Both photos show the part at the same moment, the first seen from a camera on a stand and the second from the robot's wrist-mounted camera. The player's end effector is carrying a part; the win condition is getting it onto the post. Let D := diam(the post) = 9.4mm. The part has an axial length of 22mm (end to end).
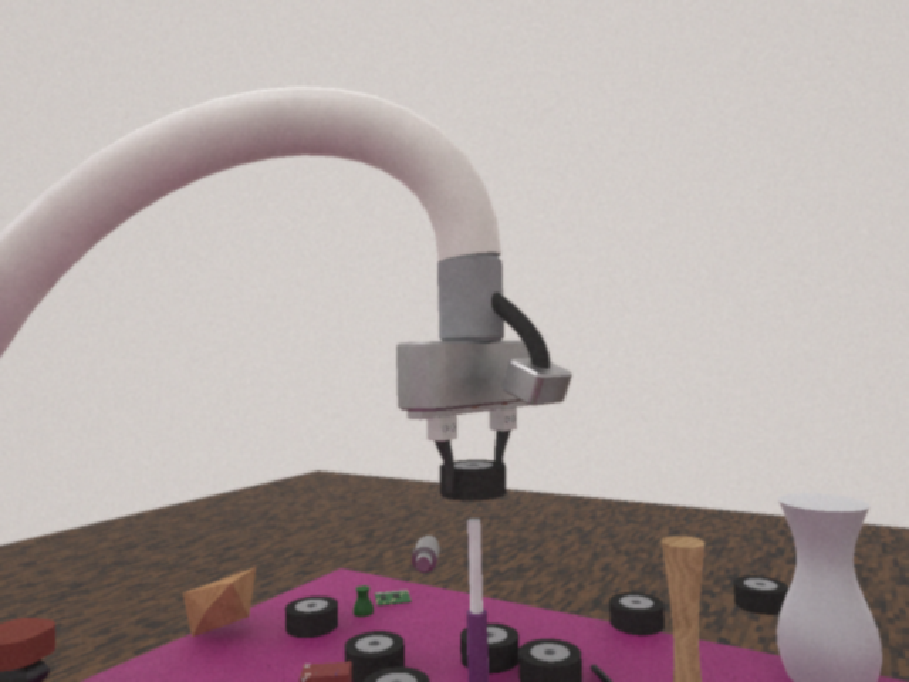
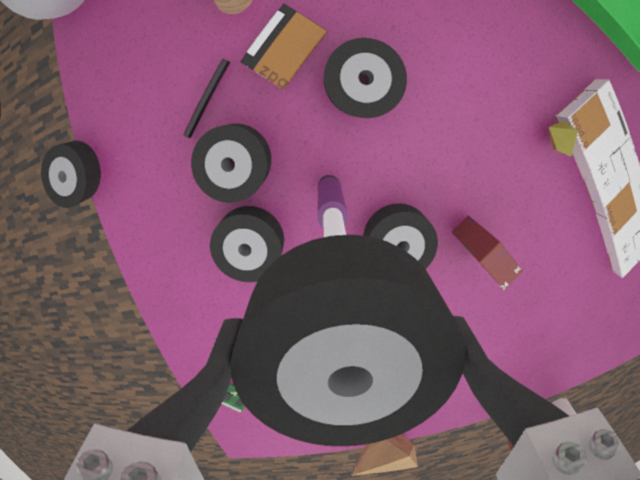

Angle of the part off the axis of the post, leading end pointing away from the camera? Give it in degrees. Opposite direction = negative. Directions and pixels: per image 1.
0

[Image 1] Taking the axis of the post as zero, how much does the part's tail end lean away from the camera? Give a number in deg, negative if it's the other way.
0

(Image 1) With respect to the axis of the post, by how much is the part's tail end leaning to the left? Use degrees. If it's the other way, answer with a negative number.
0

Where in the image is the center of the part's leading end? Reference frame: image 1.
x=473, y=493

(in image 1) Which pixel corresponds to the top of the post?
x=474, y=520

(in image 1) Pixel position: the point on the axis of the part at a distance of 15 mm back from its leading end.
x=472, y=473

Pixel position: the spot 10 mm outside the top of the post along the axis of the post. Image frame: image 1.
x=473, y=506

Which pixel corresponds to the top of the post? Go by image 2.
x=340, y=285

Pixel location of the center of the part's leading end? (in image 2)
x=344, y=323

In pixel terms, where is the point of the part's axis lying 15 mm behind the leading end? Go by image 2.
x=348, y=361

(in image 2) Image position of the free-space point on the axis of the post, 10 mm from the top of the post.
x=342, y=302

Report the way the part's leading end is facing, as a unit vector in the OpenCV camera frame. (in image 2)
[0.00, -0.38, 0.93]

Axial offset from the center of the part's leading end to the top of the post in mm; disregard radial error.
20 mm

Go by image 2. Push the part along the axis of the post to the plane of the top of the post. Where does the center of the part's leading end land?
x=340, y=285

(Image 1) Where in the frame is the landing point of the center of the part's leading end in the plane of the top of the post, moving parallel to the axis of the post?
x=474, y=520
